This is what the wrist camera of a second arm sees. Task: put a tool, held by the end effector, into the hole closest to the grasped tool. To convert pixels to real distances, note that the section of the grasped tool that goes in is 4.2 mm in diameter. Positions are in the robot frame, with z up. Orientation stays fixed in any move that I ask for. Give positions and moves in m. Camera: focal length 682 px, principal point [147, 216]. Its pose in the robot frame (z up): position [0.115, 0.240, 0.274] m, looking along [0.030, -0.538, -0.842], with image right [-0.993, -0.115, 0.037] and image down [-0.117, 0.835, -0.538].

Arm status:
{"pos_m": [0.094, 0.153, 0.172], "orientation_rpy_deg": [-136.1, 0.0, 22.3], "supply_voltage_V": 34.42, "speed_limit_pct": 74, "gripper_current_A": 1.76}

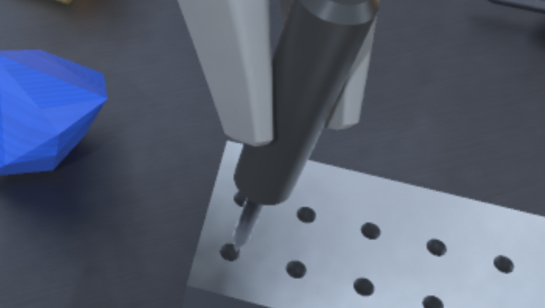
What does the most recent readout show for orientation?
[-136.1, 0.0, 22.3]

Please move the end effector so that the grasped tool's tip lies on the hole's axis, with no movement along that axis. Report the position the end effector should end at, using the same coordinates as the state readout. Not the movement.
[0.095, 0.151, 0.172]
